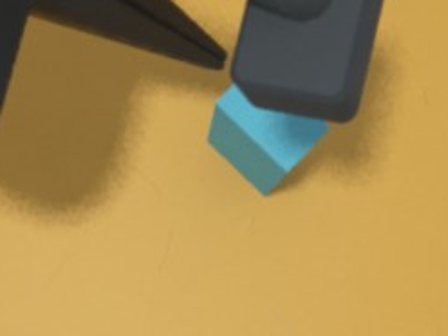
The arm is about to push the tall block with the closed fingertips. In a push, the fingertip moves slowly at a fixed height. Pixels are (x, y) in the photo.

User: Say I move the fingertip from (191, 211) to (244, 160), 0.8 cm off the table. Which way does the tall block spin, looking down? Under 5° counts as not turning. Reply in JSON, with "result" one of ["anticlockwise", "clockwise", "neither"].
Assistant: {"result": "neither"}
